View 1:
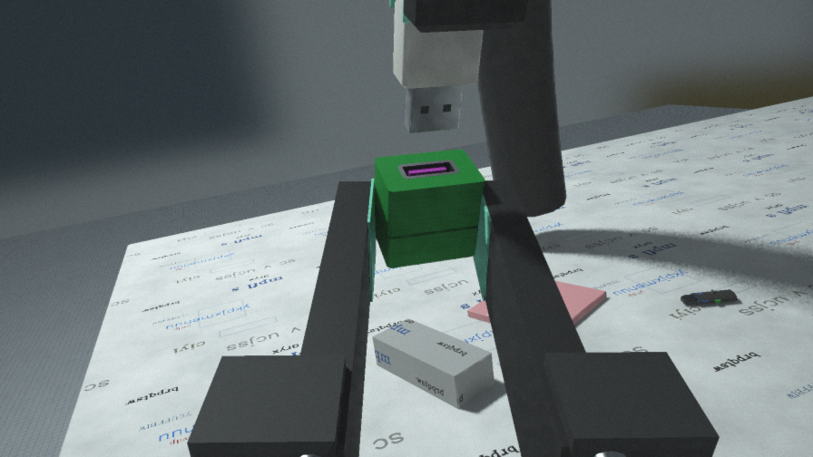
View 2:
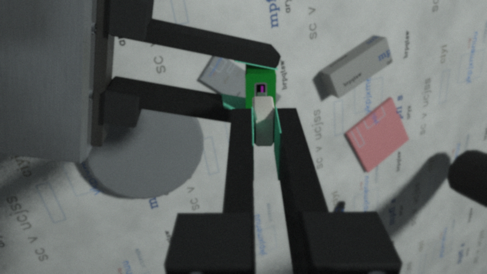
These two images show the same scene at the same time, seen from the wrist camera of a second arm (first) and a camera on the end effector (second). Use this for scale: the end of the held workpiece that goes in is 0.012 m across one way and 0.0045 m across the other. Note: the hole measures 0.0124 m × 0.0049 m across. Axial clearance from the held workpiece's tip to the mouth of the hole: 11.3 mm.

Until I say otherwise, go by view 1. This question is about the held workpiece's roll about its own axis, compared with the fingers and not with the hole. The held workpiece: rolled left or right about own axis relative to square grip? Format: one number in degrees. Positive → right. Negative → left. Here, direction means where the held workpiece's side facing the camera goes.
0
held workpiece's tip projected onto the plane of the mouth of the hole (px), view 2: (260, 95)
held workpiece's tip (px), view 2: (261, 103)
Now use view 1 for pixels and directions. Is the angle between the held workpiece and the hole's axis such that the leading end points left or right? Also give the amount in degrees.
0°
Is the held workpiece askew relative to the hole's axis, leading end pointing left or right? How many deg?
0°
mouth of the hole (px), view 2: (260, 95)
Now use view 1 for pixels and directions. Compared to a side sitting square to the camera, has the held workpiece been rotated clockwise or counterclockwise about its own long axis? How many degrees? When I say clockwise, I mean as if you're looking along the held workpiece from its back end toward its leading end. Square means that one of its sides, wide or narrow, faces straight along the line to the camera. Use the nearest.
19° counterclockwise
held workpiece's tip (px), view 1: (431, 127)
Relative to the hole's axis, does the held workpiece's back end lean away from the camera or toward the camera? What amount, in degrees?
0°
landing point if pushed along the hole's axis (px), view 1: (428, 169)
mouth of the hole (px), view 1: (428, 169)
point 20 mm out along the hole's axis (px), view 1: (433, 92)
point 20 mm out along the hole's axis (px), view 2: (262, 109)
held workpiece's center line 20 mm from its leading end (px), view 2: (263, 119)
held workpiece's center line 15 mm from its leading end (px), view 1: (435, 65)
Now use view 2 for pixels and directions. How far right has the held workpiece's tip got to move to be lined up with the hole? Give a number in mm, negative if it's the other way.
0
